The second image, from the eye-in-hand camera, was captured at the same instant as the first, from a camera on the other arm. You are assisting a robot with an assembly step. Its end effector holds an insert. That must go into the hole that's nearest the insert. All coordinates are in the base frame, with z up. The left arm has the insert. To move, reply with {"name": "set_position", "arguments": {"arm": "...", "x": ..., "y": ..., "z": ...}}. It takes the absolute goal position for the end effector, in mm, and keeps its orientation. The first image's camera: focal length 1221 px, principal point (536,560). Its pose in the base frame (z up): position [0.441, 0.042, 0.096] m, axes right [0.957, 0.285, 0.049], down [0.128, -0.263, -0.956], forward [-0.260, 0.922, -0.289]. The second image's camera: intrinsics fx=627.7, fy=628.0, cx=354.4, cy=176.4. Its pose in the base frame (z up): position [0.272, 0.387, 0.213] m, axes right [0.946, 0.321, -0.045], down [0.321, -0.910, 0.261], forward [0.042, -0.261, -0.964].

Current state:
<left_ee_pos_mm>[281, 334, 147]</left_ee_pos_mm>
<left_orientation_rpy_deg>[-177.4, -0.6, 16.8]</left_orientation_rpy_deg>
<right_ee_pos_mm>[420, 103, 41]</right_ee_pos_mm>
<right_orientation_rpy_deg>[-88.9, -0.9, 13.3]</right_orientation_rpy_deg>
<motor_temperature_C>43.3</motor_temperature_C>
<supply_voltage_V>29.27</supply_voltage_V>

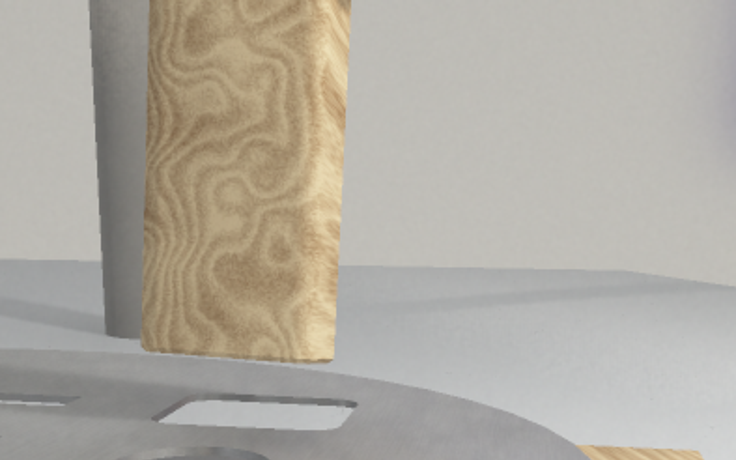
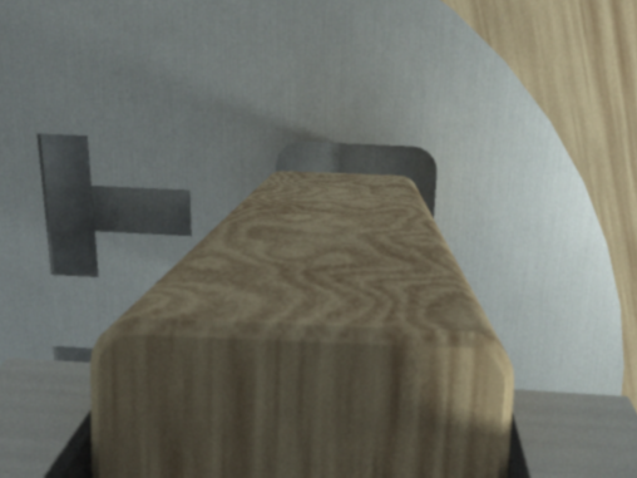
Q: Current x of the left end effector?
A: 281 mm
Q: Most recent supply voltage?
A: 29.27 V
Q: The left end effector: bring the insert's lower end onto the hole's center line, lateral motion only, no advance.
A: {"name": "set_position", "arguments": {"arm": "left", "x": 284, "y": 338, "z": 147}}
